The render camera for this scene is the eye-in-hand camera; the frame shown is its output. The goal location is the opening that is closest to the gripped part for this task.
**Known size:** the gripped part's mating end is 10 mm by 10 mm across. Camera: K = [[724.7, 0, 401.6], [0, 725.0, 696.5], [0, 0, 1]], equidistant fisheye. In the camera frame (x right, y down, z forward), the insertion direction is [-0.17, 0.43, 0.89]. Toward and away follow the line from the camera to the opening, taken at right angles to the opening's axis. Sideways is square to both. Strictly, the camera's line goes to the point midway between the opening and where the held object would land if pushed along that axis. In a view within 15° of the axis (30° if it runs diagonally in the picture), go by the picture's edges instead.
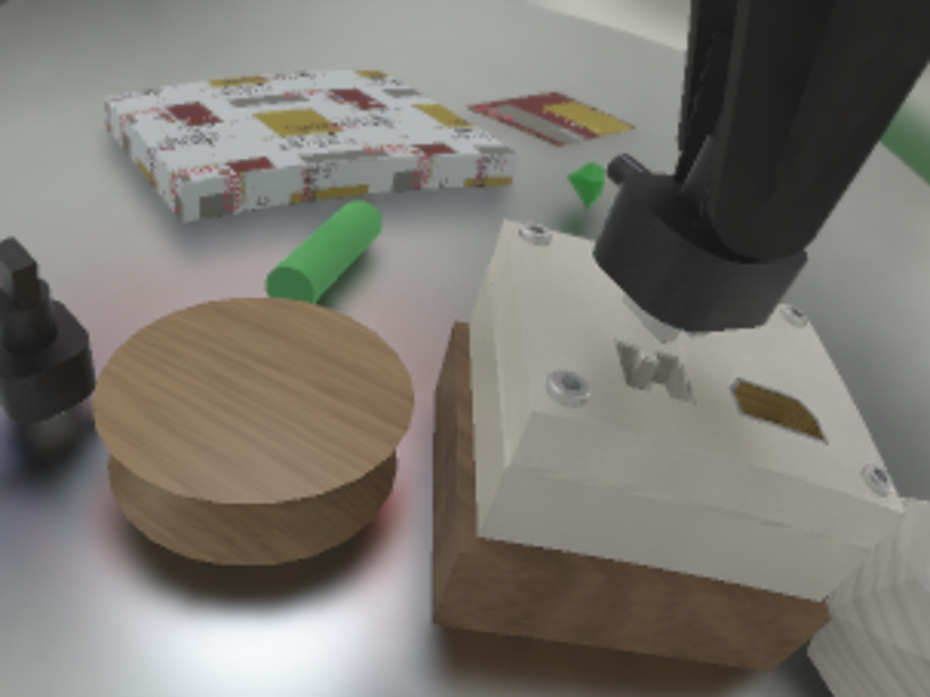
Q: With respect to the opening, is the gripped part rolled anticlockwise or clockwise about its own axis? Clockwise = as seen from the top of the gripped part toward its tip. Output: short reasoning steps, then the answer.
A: Across its tip, its midline runs from (644,300) to (682,340)
Matched to the opening, that would run from (657,302) to (669,339)
So it's rolled about 31° anticlockwise
=> Anticlockwise

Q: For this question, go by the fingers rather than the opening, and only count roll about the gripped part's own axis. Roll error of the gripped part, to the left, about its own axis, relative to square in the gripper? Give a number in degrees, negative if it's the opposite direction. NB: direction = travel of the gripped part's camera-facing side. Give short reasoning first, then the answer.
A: Across its tip, its midline runs from (644,300) to (682,340)
Square in the fingers, that would run from (657,302) to (669,339)
So it's rolled about 31° to the right
=> -31

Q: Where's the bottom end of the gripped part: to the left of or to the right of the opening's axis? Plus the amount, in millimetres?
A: 2.6 mm left

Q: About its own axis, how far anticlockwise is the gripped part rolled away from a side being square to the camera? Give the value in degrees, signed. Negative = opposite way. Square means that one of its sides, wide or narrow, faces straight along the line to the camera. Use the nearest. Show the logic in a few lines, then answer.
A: Across its tip, its midline runs from (644,300) to (682,340)
Square to the camera, that would run from (635,304) to (690,336)
So it's rolled about 33° clockwise
=> -33

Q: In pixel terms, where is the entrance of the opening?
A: (655,370)

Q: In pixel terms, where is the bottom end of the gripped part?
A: (663,320)

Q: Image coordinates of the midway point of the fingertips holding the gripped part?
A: (732,213)

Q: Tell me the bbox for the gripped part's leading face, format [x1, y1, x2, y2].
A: [626, 299, 698, 342]

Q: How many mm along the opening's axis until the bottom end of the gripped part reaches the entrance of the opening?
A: 7.7 mm

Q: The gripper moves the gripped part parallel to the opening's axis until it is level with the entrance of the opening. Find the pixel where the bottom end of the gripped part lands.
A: (644,357)
